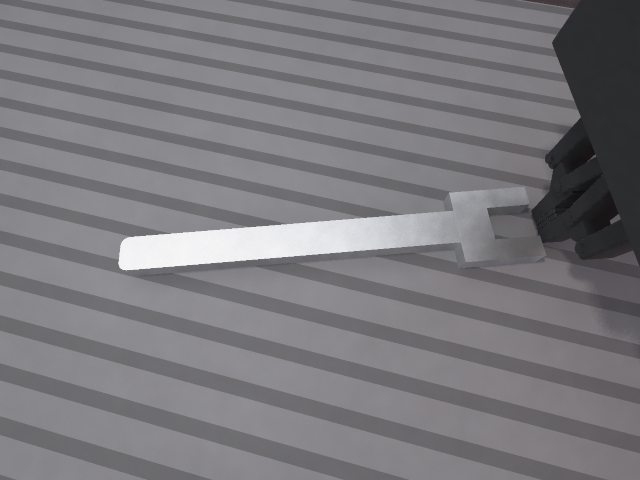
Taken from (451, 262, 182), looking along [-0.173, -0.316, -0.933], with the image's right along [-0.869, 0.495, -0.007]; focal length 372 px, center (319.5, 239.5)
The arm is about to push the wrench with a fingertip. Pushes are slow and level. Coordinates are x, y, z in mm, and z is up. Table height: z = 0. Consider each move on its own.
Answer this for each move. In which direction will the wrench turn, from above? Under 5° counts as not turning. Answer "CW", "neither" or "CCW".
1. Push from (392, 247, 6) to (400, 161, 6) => CCW
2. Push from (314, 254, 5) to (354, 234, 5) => neither
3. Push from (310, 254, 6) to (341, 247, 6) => neither
